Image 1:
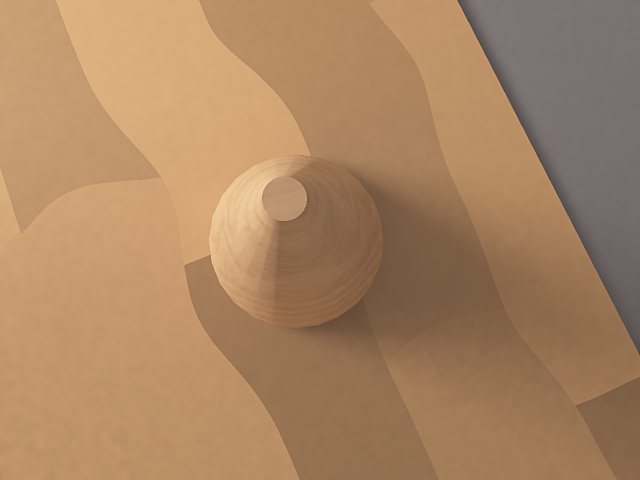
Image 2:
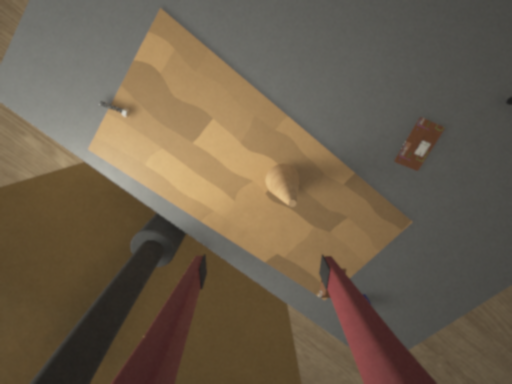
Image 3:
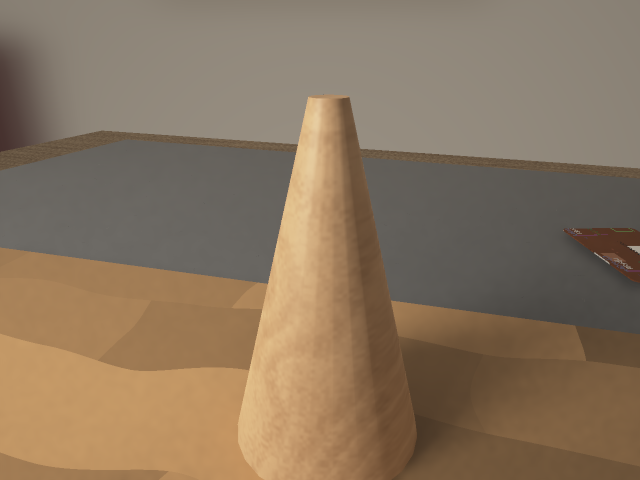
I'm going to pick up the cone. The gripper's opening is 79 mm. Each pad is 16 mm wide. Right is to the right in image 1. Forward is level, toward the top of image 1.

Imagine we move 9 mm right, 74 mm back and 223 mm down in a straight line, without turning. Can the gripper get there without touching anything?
Yes.
